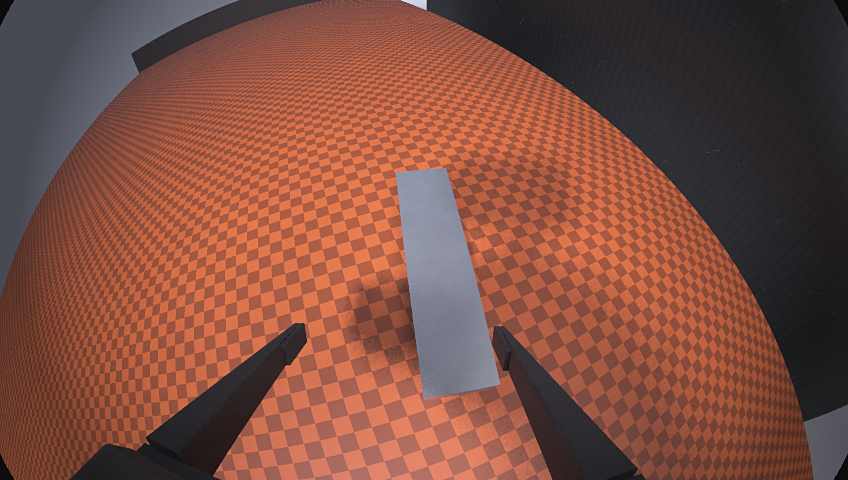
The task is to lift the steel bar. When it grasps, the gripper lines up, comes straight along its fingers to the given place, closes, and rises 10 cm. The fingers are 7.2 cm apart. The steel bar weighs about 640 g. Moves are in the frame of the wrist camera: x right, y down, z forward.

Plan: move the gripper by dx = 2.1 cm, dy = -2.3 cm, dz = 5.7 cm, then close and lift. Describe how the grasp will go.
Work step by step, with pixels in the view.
Open fingertips: (378, 263) and (506, 262)
Their height above the table: 1.3 cm
Way in: clear.
The fingers overlap it by 0.8 cm from their tips.
Width at the pads: 3.6 cm
Once gripped, the pads press on it about 10° from head-on.
Weight: about 640 g
Center of mass: (437, 264)
The pads can hold that.
Answer: It's held firmly, and lifts cleanly.

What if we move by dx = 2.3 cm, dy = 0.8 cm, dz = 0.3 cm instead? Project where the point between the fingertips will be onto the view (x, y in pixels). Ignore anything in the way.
(458, 353)

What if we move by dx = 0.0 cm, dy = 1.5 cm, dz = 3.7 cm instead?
(403, 341)
